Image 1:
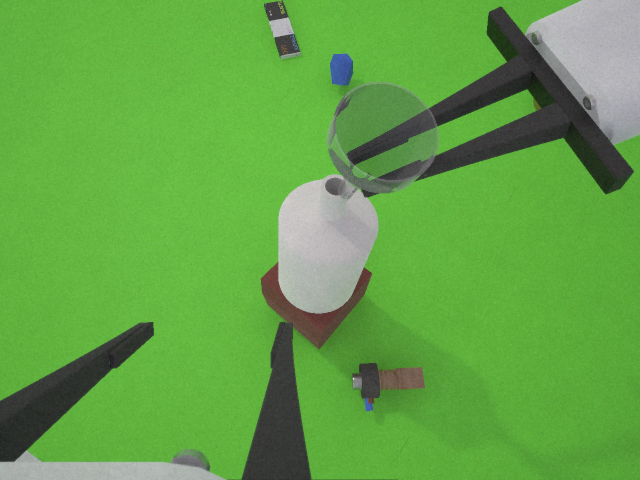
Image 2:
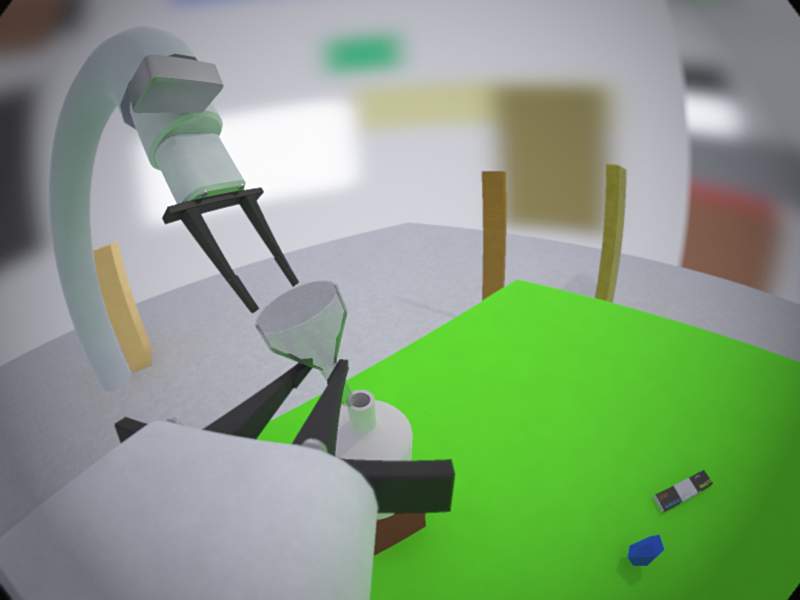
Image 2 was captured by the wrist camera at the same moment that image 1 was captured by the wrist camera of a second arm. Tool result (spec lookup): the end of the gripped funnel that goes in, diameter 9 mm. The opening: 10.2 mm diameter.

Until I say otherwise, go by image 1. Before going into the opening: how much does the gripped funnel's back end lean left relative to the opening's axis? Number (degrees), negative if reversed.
-8
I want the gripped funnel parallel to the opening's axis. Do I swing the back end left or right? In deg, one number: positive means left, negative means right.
8
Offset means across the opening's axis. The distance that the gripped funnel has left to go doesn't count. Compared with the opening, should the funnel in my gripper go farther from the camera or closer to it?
It should go farther from the camera.
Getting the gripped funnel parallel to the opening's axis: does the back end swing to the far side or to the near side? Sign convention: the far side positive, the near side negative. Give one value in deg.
13
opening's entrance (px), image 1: [335, 186]
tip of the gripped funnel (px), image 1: [345, 192]
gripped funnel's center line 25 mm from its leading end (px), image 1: [360, 170]
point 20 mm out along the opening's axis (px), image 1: [341, 158]
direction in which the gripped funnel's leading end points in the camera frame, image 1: [-0.18, 0.24, 0.95]
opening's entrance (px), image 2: [360, 399]
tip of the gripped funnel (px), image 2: [348, 401]
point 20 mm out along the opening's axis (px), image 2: [356, 371]
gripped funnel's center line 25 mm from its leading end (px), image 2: [327, 365]
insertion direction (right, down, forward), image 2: [0.00, 0.87, 0.50]
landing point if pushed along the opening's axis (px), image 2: [349, 403]
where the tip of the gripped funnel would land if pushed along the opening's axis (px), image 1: [344, 194]
